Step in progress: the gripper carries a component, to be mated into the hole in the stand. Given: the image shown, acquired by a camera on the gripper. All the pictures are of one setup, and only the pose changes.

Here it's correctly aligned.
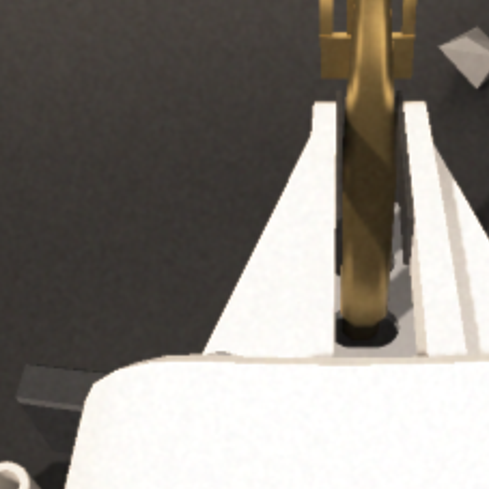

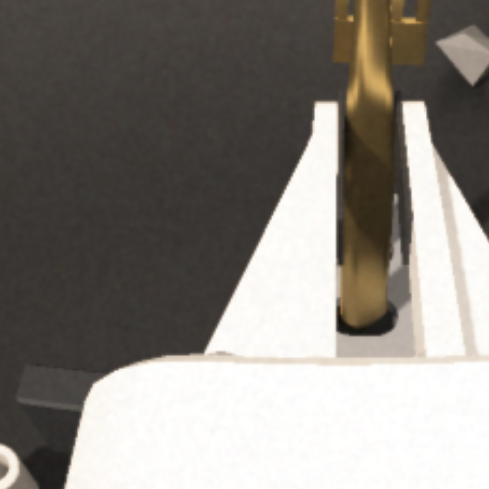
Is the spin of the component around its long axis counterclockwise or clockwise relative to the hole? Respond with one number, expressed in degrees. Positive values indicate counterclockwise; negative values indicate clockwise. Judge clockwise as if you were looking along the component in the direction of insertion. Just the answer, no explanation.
+20
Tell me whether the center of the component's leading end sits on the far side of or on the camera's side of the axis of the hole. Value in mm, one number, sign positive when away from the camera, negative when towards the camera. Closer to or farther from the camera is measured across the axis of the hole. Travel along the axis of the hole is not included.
-2
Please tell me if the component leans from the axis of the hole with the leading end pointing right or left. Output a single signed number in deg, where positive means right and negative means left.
+3
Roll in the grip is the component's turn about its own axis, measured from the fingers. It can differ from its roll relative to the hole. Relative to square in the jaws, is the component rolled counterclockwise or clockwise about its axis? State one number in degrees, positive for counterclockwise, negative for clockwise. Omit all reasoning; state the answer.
+20
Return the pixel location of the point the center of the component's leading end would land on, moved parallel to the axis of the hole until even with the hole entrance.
(363, 321)

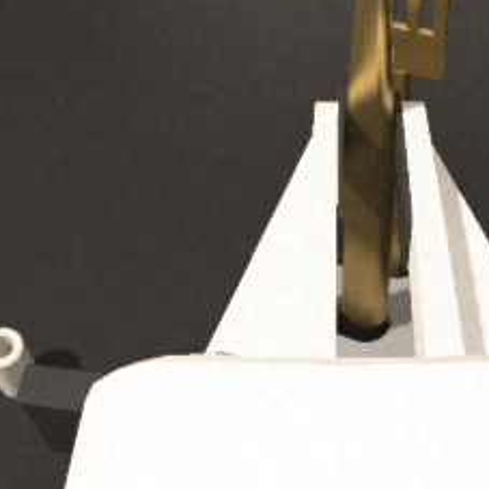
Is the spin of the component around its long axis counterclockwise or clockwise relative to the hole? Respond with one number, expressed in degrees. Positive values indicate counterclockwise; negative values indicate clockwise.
0
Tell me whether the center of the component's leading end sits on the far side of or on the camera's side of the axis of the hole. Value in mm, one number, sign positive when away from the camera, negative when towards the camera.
-1
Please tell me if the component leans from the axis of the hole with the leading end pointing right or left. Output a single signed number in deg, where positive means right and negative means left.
0
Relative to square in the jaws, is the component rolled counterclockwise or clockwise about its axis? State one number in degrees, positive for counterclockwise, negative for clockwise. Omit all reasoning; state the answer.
-24
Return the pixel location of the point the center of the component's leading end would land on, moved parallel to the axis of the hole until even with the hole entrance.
(363, 321)

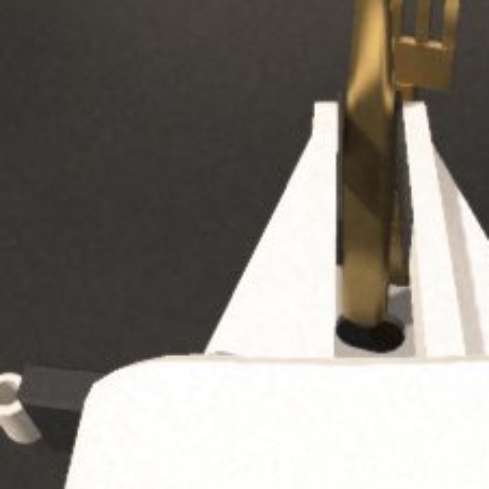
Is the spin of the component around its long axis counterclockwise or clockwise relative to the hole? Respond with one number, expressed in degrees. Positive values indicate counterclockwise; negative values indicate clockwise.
0
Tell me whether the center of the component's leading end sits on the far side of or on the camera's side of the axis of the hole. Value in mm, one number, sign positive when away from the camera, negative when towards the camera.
+1
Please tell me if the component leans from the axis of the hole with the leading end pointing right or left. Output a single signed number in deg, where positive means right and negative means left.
0
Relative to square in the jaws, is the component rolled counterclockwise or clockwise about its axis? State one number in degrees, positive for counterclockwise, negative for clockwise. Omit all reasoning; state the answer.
-17
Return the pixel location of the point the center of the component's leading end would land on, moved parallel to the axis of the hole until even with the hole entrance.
(363, 327)

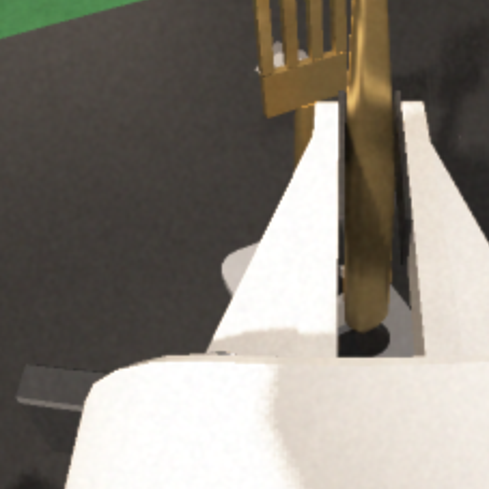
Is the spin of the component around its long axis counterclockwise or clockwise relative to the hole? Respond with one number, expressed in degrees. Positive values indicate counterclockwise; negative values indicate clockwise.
0
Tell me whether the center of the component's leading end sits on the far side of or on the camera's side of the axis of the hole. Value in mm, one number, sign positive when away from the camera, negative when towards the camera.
0
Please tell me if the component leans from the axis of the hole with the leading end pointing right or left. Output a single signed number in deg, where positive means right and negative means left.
0
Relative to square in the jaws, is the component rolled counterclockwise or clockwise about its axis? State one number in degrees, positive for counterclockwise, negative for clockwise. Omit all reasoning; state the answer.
+29
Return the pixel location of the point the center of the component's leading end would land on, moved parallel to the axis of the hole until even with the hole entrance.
(366, 342)

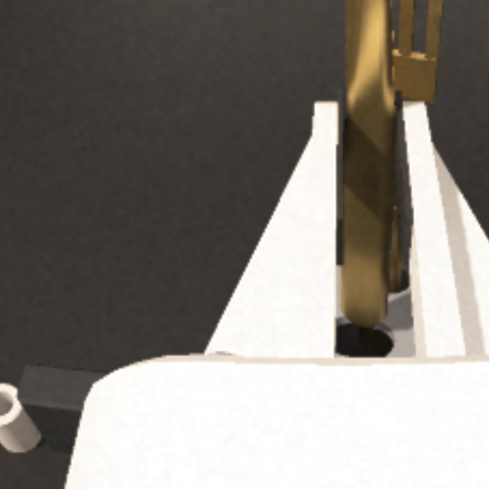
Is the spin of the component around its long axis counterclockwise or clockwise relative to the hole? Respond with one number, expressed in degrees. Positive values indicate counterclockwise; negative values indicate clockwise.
0
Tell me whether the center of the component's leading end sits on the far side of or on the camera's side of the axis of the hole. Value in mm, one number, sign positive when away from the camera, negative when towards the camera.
+1
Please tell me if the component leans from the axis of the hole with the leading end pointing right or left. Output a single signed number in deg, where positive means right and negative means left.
0
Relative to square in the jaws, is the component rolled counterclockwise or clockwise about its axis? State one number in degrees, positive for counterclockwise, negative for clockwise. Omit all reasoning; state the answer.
-16
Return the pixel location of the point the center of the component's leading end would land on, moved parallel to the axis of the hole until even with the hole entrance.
(363, 332)

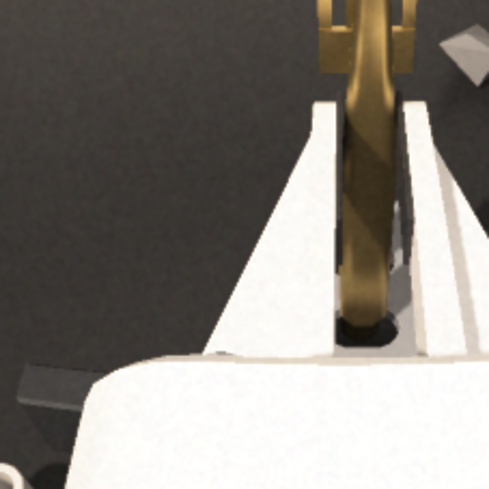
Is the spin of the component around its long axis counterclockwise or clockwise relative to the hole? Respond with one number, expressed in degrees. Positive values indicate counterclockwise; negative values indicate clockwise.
0
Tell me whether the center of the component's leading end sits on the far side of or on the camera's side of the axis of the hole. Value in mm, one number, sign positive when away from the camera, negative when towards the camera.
+2
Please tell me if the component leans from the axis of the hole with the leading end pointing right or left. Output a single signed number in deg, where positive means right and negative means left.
0
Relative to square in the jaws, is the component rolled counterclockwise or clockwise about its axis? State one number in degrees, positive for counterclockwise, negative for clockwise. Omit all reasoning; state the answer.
0
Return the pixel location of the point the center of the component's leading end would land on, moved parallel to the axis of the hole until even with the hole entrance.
(363, 320)
